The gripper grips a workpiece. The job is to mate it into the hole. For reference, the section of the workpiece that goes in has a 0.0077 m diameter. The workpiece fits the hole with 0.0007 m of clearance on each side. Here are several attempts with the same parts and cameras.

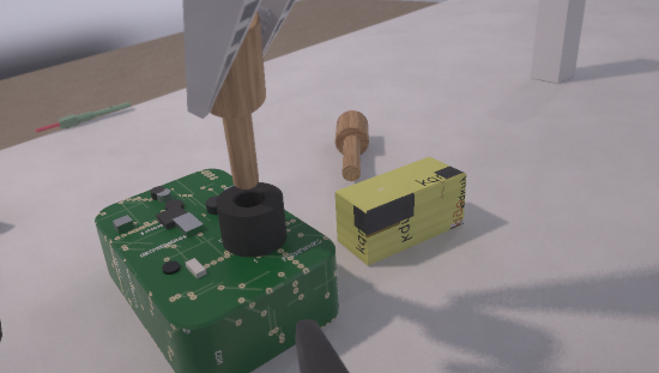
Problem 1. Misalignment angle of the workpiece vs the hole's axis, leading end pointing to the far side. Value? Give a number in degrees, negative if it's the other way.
22

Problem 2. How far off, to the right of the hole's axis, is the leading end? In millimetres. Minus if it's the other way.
-0.2

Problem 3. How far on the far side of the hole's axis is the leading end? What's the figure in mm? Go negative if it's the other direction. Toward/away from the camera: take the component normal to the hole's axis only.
0.4

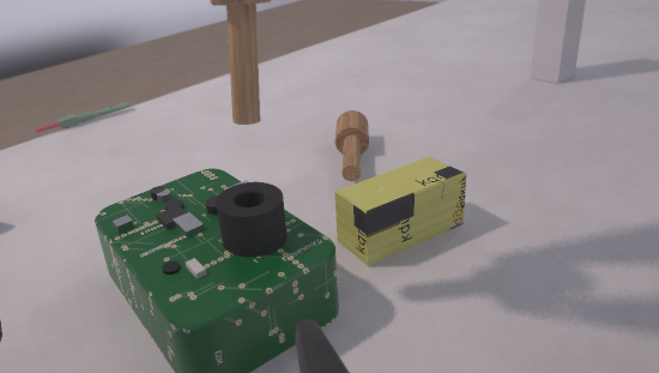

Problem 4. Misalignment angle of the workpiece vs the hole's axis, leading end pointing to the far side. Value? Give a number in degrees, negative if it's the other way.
-6

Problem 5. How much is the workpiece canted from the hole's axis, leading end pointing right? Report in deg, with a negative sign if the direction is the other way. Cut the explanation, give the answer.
-4

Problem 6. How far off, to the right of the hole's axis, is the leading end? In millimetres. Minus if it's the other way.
2.1

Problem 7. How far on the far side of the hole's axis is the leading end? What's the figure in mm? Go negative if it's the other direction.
0.4

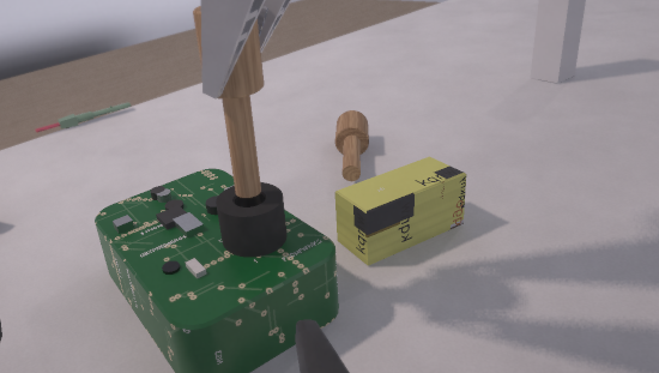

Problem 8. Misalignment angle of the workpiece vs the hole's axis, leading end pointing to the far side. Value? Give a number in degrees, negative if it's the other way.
0

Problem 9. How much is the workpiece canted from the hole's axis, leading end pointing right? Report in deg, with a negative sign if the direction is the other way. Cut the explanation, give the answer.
0

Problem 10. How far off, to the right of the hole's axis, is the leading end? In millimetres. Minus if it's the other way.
0.0

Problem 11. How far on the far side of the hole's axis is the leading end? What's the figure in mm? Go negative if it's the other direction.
0.0

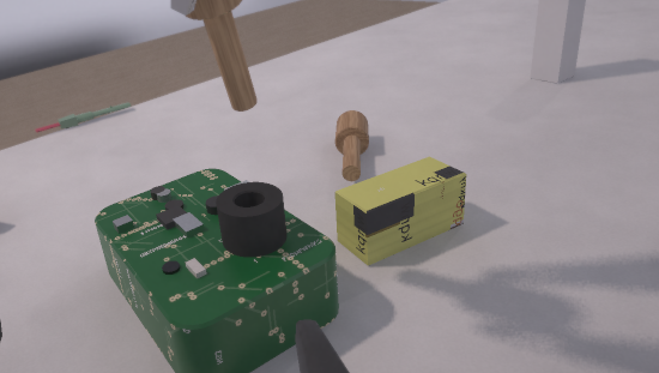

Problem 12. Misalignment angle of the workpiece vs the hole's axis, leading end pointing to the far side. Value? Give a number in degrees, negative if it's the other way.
16

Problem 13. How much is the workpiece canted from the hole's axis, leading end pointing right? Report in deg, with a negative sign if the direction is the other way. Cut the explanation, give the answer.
8

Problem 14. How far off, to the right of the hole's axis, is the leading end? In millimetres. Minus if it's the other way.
2.1

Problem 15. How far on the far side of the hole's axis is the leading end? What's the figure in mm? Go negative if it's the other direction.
8.3

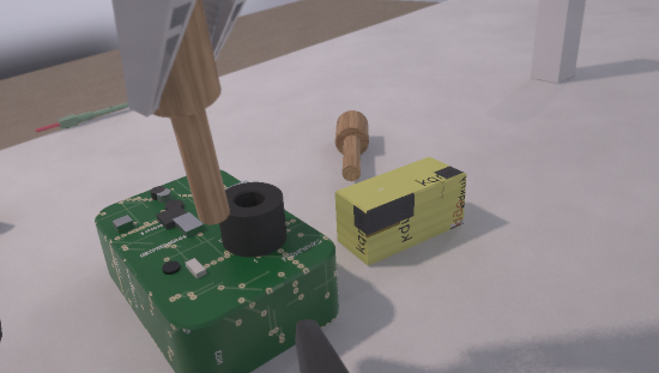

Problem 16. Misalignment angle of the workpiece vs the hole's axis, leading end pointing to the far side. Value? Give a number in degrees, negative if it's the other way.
9

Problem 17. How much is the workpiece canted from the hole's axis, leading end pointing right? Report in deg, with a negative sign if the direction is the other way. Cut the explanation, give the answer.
4

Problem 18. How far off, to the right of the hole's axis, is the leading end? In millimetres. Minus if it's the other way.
-9.9

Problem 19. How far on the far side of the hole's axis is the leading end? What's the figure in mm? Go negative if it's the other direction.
-25.8

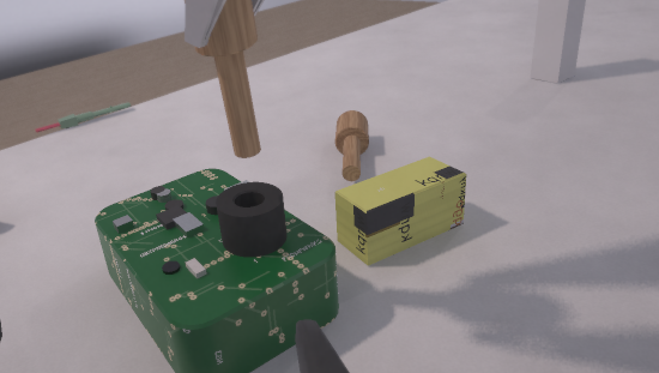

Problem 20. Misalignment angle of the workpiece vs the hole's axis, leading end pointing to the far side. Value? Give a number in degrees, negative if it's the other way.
6

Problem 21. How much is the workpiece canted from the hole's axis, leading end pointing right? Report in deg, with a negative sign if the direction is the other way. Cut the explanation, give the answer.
3

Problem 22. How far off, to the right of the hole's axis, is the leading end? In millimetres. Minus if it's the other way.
1.3

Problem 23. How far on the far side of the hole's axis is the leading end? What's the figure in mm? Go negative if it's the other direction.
-0.7

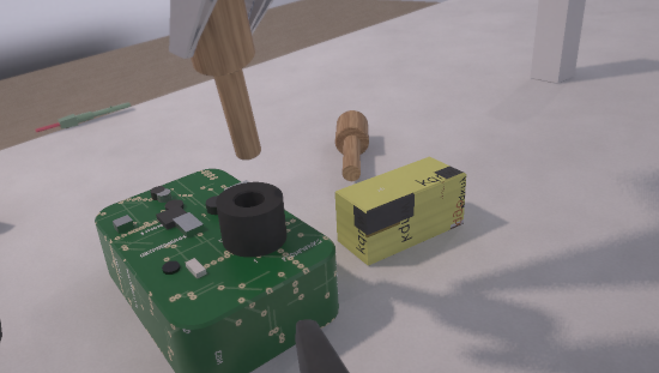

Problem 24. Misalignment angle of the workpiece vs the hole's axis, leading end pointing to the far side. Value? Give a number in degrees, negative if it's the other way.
16

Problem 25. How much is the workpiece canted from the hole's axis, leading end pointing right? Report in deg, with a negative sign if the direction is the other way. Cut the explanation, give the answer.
6

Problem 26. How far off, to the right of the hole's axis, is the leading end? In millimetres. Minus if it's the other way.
1.5

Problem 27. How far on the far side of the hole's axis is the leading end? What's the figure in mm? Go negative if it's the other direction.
3.0
